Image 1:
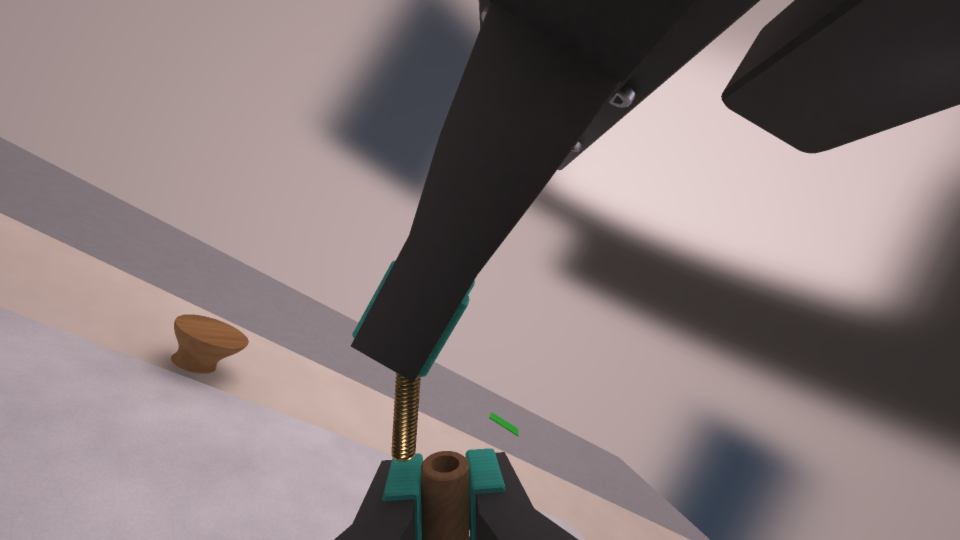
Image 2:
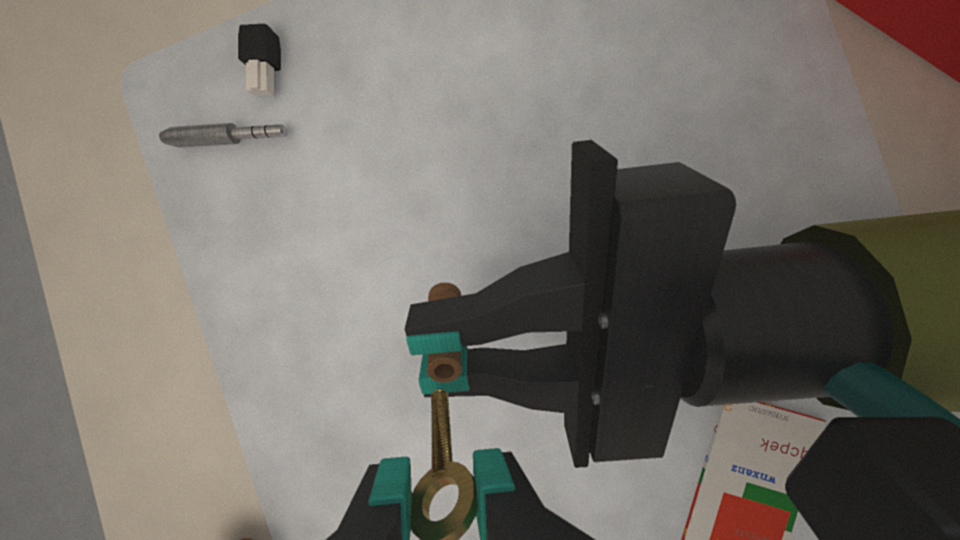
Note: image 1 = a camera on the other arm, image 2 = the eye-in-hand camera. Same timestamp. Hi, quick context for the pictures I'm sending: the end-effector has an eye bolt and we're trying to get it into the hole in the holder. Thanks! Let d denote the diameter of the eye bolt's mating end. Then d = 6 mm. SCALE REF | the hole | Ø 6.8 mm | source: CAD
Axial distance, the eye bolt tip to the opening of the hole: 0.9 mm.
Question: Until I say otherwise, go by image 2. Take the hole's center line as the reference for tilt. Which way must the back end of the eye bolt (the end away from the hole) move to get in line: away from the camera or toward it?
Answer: Away from the camera

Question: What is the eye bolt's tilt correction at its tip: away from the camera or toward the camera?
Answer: The tip needs 5° toward the camera.

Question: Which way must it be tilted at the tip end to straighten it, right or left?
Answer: right

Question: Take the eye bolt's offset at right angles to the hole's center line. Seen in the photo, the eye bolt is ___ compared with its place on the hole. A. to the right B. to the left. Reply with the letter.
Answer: B

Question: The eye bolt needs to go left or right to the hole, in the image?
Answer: Right

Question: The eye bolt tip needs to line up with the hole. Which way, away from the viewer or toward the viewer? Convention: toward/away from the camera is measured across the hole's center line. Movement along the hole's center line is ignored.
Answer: toward

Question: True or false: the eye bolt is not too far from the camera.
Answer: False

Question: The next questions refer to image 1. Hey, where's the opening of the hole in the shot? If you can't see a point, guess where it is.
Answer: (445, 463)

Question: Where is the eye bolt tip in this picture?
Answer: (403, 454)

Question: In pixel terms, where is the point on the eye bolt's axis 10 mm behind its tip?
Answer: (405, 415)

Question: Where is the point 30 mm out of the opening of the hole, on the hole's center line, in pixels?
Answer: (445, 339)

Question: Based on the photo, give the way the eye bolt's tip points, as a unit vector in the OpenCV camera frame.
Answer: [-0.09, 0.99, 0.13]

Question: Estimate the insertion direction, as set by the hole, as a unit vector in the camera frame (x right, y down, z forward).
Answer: [-0.01, 1.00, 0.08]

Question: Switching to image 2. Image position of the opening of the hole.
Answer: (444, 371)

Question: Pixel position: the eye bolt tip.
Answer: (439, 395)

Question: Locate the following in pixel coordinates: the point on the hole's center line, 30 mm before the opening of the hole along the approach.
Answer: (443, 458)

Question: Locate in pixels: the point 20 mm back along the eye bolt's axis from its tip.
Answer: (441, 446)

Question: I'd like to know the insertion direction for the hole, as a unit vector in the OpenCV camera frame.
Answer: [-0.07, -0.51, 0.86]

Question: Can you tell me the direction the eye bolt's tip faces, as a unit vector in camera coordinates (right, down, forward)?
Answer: [-0.11, -0.44, 0.89]

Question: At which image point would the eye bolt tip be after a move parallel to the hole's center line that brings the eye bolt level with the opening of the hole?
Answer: (439, 393)

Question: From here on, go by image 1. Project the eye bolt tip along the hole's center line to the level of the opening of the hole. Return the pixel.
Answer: (403, 457)

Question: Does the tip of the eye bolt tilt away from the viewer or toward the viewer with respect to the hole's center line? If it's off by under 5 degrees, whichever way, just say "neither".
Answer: neither

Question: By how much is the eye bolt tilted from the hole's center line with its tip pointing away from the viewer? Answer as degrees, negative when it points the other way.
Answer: 3
